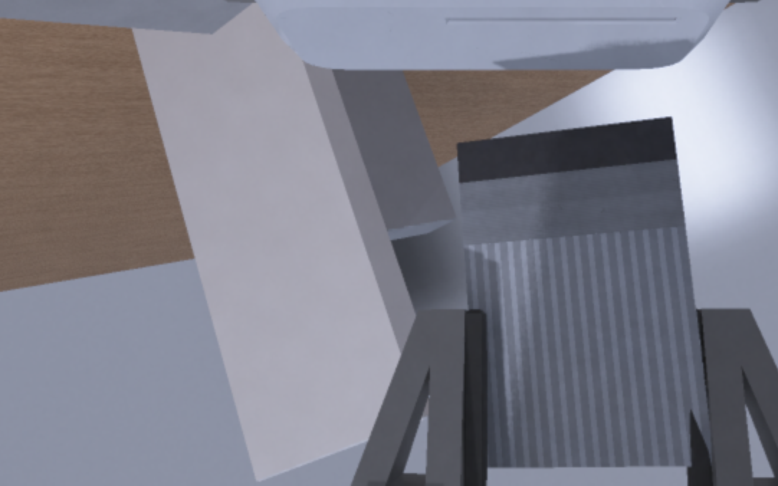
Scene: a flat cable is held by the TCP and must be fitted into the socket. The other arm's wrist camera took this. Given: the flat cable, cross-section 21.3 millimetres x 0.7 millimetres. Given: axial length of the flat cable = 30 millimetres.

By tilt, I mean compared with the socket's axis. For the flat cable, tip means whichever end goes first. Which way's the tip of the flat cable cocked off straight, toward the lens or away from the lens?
Toward
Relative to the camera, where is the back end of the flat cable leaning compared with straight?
Away from the camera
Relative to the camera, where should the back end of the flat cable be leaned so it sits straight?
Toward the camera
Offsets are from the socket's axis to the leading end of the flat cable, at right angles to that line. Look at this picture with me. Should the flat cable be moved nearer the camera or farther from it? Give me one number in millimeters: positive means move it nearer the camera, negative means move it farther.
+3.4 mm
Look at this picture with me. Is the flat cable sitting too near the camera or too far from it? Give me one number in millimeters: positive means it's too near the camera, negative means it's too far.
-3.4 mm
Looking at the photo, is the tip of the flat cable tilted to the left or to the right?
To the left.
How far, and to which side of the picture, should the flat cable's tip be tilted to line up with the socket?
4° to the right
